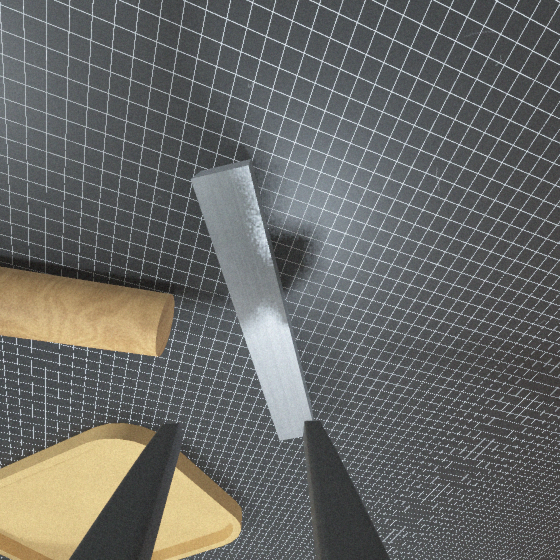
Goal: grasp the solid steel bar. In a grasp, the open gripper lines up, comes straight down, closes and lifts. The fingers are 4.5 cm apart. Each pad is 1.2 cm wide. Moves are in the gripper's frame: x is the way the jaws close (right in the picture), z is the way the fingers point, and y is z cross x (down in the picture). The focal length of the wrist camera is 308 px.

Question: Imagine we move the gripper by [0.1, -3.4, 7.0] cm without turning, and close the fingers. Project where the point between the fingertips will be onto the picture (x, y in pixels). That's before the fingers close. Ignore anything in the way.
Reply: [252, 267]

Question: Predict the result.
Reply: It swings in the fingers, since they grip too far from its center of mass.
